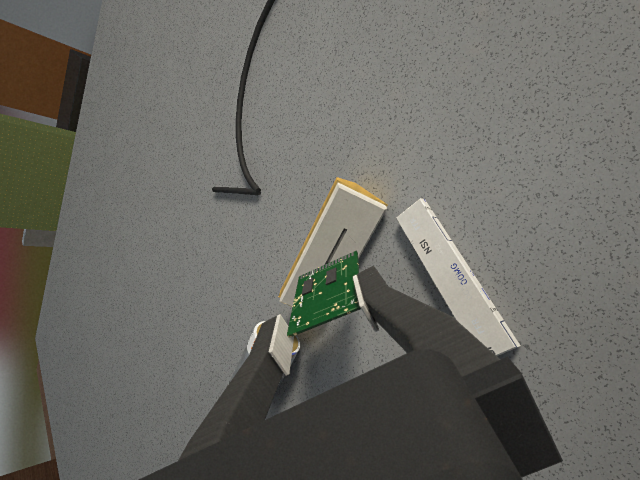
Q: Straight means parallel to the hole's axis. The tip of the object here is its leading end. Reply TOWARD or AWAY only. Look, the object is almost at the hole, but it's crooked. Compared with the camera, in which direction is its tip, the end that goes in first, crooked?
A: TOWARD
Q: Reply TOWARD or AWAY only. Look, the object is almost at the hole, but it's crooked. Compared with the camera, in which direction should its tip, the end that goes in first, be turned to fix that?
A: AWAY
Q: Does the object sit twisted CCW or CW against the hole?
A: It sits twisted 35° CW.
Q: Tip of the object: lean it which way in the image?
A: Left
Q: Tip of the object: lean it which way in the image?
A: Left
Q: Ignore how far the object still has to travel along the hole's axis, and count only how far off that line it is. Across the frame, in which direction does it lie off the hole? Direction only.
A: left
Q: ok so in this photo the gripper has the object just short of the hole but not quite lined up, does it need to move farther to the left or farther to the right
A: farther to the right
